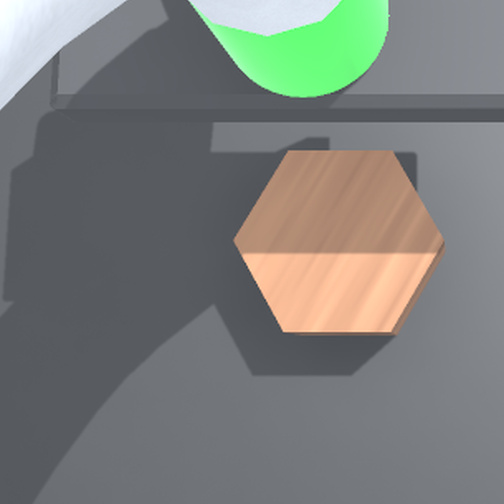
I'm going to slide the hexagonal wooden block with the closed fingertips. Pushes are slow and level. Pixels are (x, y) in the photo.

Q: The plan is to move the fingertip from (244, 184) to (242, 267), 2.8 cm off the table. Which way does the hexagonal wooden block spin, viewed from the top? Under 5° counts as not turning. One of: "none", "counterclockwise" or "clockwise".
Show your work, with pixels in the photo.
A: In the photo, it goes mostly down.
The center of mass is at (344, 246).
The push's line passes left of the center of mass.
Pushing down, left of the center of mass, turns it counterclockwise.
Answer: counterclockwise
